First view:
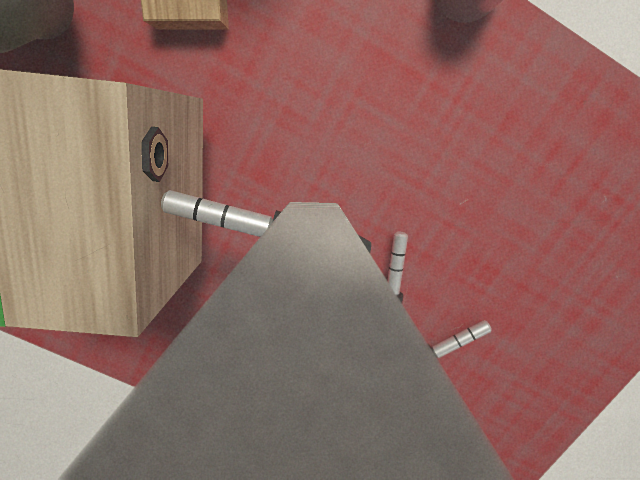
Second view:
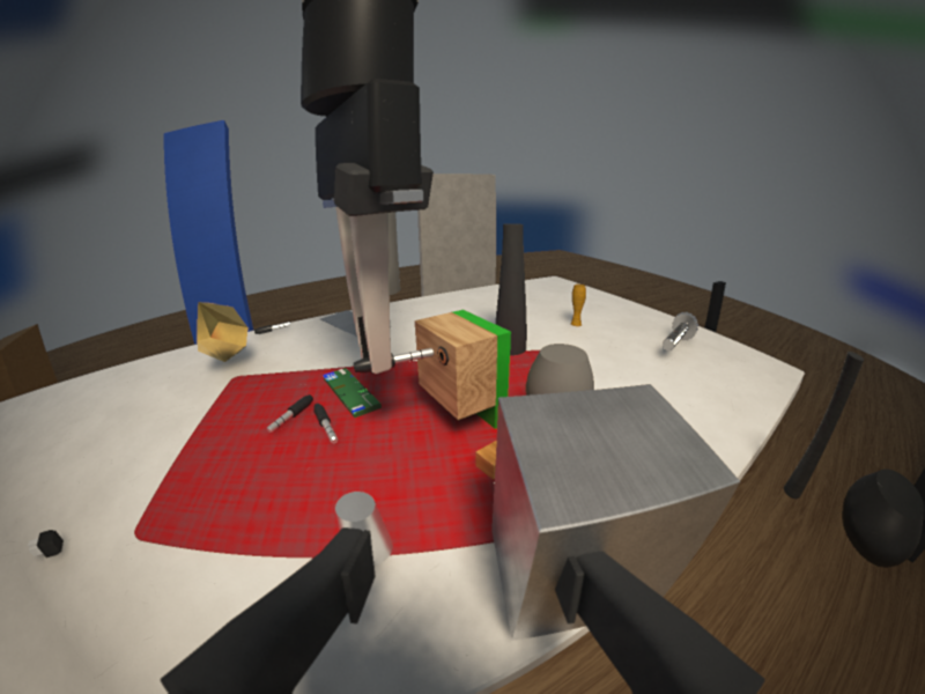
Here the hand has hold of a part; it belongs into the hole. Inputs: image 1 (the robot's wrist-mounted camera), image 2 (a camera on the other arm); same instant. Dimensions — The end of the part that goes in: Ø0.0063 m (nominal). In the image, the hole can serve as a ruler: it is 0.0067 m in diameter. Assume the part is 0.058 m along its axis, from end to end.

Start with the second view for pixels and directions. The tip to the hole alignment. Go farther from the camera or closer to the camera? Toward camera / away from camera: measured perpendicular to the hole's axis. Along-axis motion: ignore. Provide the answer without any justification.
closer
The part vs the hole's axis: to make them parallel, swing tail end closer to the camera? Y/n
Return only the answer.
yes
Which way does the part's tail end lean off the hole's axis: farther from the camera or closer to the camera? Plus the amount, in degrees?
9° farther
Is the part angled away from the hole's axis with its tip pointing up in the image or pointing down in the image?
down
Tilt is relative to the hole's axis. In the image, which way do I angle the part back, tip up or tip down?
Tip up
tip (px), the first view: [164, 200]
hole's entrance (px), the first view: [159, 155]
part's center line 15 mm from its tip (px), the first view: [218, 214]
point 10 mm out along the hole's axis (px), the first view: [197, 159]
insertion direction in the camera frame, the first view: [-1.00, -0.09, -0.03]
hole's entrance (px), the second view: [441, 356]
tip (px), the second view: [433, 352]
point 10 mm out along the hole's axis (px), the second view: [429, 359]
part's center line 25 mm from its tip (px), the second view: [399, 358]
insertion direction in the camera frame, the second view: [0.84, -0.24, 0.48]
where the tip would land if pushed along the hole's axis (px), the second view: [433, 351]
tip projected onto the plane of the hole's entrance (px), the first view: [162, 200]
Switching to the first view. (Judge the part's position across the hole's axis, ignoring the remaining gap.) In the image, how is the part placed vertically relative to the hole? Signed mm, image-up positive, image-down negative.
-11.8 mm
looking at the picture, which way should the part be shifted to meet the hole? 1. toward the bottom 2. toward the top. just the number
2
